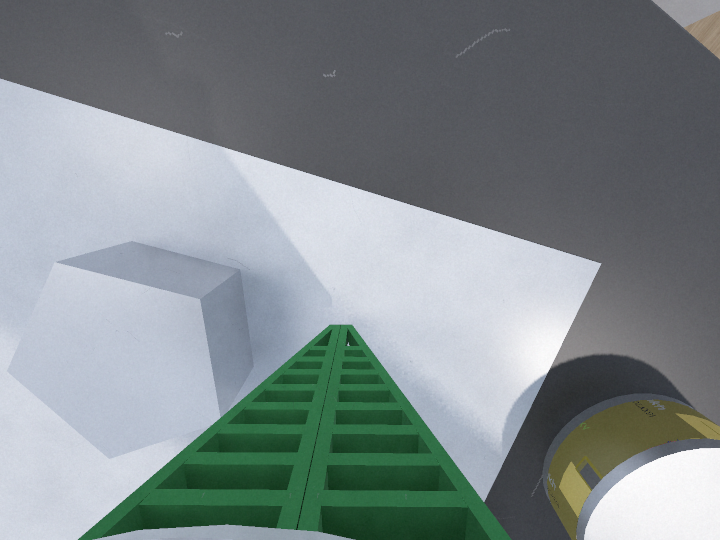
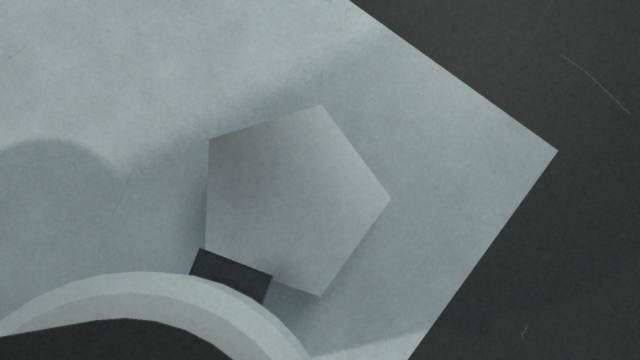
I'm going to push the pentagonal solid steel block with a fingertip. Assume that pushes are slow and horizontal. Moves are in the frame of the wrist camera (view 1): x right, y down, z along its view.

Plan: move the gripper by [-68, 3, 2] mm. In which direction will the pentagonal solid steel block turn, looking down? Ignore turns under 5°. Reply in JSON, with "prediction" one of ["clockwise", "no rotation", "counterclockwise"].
{"prediction": "no rotation"}

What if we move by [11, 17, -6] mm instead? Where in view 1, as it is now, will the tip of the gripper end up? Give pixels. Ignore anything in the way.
[368, 375]

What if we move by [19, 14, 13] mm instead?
[384, 356]

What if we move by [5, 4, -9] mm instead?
[353, 342]

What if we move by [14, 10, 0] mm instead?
[374, 354]
